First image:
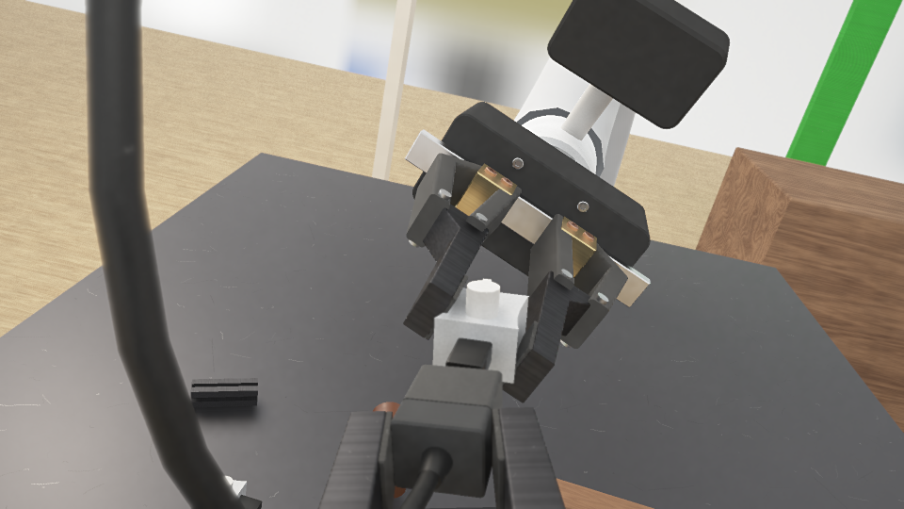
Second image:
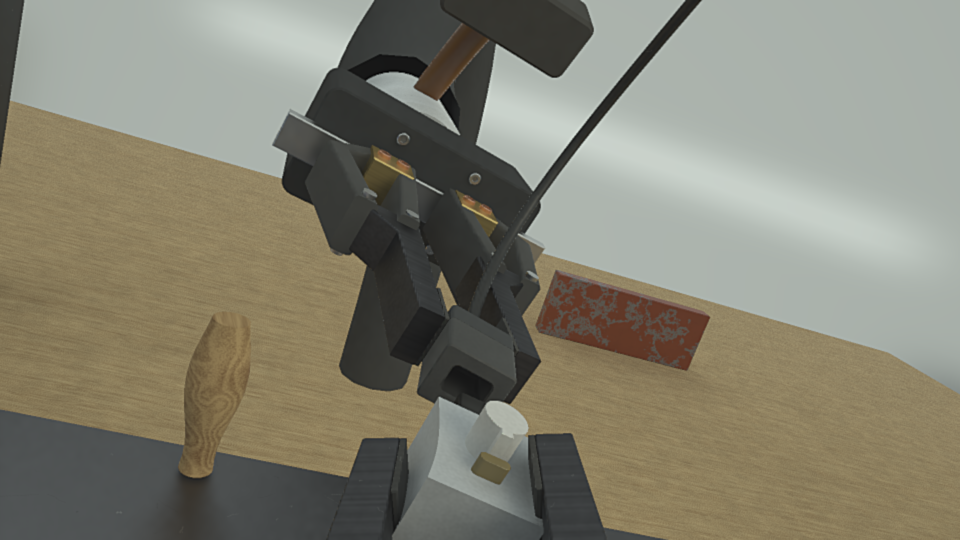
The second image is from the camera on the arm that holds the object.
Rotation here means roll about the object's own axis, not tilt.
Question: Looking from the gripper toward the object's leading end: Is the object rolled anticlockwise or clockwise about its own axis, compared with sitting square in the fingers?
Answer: clockwise
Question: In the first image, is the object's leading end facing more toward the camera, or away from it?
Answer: toward
